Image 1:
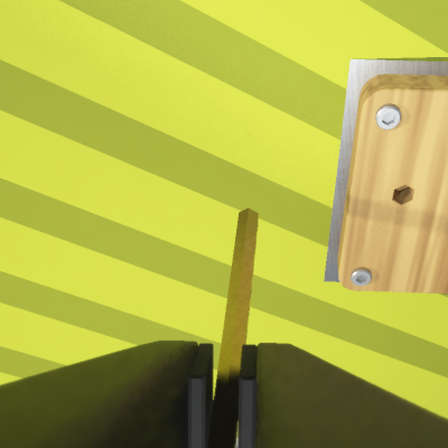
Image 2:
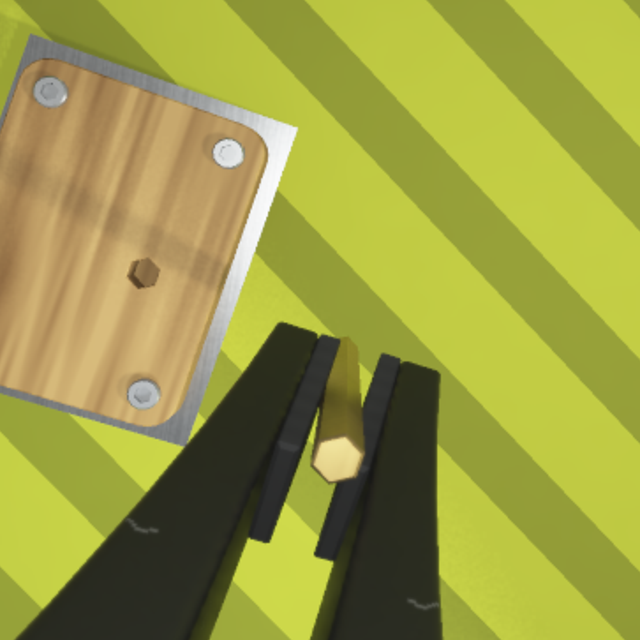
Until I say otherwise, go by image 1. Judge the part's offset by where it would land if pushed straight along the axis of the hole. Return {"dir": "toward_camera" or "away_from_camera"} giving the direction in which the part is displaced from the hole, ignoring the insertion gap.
{"dir": "toward_camera"}
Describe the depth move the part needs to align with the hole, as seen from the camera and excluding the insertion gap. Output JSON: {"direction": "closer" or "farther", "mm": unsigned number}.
{"direction": "farther", "mm": 6.4}
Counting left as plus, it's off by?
34.3 mm
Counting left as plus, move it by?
-34.3 mm
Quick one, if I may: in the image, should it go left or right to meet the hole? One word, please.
right
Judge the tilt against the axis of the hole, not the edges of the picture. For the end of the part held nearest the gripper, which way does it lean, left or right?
left
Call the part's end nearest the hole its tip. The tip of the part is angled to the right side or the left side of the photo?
It is angled to the right side.
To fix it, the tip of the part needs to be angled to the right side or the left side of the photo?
It needs to be angled to the left side.
